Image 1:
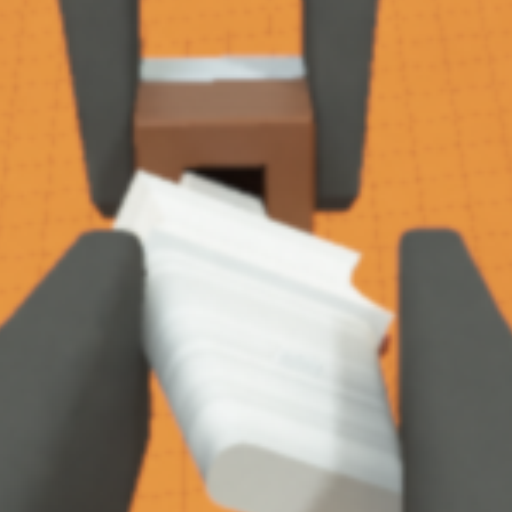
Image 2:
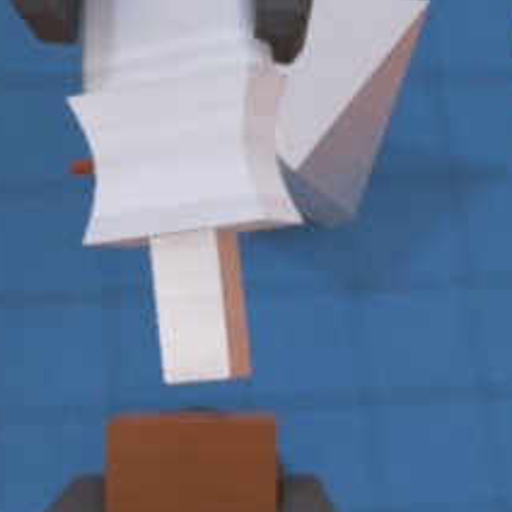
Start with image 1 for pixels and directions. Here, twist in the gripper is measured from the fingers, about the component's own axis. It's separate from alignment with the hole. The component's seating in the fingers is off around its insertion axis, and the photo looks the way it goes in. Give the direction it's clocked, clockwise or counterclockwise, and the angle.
clockwise, 25°

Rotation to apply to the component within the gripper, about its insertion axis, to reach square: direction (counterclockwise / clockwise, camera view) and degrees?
counterclockwise, 25°

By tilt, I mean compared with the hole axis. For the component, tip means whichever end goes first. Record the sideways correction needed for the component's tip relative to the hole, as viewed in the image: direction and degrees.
Right, 6°

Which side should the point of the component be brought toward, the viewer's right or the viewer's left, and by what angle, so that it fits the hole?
The viewer's right, 6°

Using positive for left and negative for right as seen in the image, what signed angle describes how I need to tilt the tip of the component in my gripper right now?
-6°

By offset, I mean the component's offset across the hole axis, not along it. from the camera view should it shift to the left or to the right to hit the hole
to the right

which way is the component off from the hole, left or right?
left

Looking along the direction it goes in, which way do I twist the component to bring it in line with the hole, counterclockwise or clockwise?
Twist it 25° counterclockwise.
